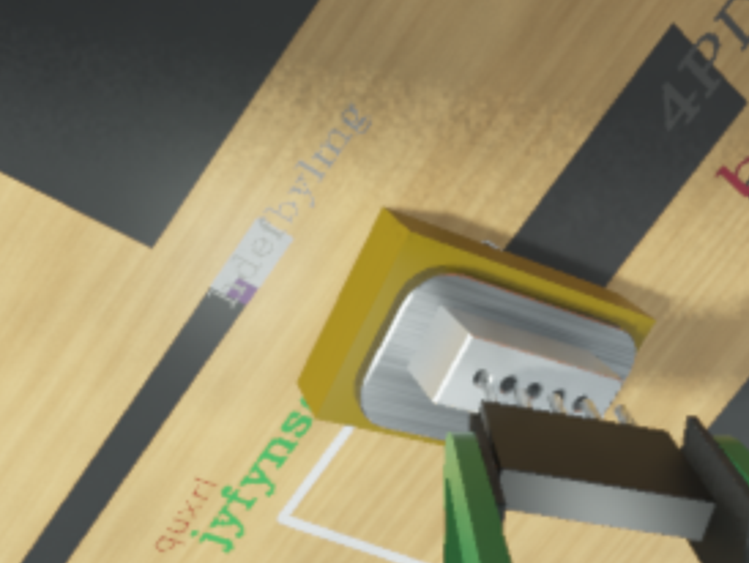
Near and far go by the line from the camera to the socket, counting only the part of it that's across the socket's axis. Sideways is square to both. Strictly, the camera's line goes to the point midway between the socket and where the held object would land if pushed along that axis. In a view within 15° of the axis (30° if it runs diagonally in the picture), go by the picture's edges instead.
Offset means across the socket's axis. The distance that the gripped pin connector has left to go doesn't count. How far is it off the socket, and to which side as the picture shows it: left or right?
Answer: 2.0 mm to the right
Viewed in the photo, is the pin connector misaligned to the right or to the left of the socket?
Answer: Right
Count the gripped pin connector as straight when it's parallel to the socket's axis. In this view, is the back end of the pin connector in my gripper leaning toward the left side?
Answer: Yes
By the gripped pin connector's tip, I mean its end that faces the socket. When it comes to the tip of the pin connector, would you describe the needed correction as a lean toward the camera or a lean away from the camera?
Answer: Toward
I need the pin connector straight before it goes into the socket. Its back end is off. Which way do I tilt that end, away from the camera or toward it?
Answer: Away from the camera.
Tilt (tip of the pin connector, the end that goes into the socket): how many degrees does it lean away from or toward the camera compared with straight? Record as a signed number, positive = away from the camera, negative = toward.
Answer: 18°
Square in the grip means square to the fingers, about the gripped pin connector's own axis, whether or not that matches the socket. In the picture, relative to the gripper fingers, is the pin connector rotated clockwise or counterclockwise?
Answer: It's rotated clockwise.
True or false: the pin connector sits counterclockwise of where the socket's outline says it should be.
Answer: True.
